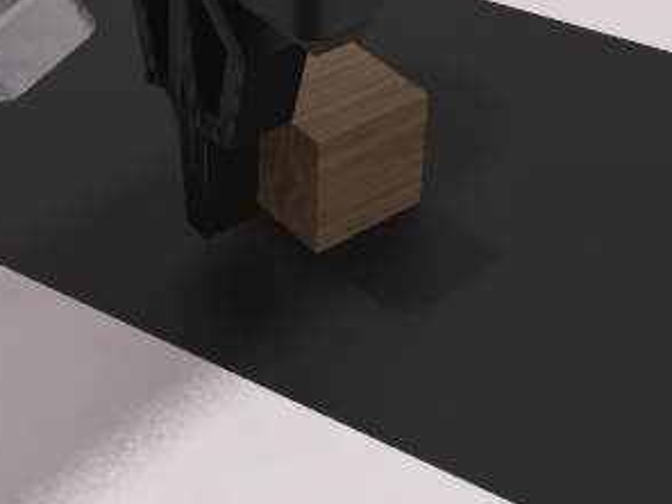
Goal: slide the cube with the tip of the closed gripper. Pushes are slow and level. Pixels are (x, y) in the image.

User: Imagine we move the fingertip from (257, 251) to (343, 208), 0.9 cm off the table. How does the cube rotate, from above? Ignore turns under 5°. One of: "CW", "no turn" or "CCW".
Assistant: CCW

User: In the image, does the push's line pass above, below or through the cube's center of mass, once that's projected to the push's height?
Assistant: Below it

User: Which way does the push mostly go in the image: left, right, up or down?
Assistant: right
